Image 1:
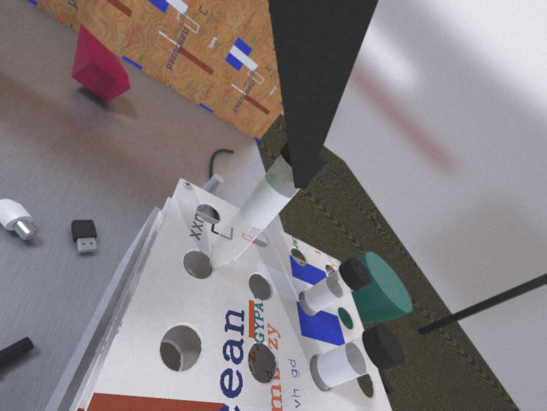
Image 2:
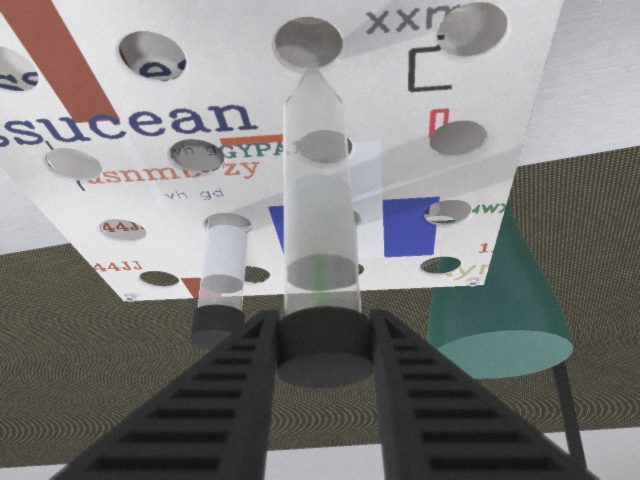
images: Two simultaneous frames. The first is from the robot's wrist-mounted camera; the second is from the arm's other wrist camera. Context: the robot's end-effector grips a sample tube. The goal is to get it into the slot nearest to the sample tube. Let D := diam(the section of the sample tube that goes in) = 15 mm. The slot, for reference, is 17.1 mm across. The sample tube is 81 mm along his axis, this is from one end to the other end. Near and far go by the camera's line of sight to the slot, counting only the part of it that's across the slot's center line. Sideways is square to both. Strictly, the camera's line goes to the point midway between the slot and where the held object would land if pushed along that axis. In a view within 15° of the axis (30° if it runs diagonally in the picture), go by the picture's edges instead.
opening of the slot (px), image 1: [199, 263]
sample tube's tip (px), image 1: [212, 264]
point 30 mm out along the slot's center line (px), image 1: [230, 230]
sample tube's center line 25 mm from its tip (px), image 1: [237, 235]
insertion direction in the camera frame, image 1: [-0.63, 0.62, 0.46]
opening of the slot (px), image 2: [308, 47]
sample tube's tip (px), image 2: [312, 72]
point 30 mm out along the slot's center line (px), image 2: [306, 139]
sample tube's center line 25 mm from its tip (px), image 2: [315, 145]
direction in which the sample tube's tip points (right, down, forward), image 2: [-0.04, -0.84, 0.54]
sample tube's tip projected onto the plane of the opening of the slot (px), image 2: [312, 66]
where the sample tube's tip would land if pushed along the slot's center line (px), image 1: [210, 267]
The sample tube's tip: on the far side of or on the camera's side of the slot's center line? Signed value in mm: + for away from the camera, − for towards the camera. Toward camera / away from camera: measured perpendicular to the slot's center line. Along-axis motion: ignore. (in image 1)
+3.0
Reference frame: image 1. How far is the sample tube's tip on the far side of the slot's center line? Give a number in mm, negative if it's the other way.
+3.0
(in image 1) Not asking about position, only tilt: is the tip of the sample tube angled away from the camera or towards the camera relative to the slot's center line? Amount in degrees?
1 deg towards
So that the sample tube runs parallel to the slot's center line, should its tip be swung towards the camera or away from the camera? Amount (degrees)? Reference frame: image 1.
1 deg away
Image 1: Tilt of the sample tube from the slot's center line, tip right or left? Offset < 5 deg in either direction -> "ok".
ok
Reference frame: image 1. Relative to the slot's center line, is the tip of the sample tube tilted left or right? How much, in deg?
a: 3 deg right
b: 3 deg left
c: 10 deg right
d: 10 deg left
a
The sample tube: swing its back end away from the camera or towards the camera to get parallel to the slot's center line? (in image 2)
away
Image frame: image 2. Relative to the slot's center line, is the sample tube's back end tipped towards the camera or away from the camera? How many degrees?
2 deg towards
